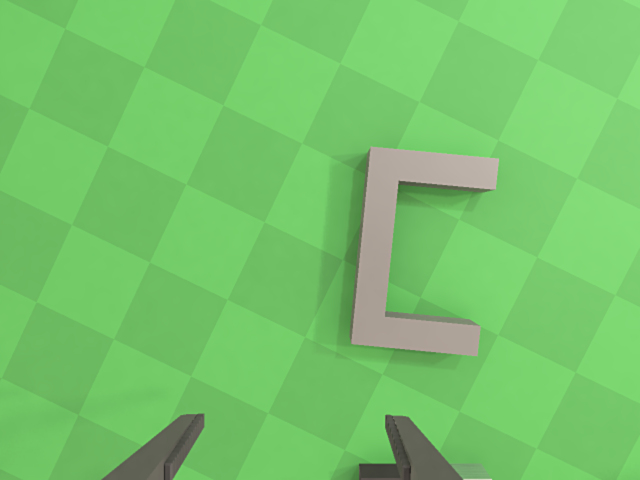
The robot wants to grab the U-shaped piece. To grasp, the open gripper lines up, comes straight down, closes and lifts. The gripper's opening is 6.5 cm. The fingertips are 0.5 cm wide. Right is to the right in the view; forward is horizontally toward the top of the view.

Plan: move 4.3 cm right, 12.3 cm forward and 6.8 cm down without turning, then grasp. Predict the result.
The fingers miss it, and close on air.

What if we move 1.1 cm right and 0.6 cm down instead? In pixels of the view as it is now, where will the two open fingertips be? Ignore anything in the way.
(238, 411) and (410, 412)

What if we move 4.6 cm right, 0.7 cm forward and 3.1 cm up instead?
(335, 457) and (575, 459)

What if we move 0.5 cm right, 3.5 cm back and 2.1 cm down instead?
(233, 473) and (386, 474)

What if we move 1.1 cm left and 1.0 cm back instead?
(174, 446) and (353, 447)

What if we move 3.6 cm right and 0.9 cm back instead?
(304, 444) and (485, 445)

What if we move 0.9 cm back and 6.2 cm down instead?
(243, 373) and (364, 374)
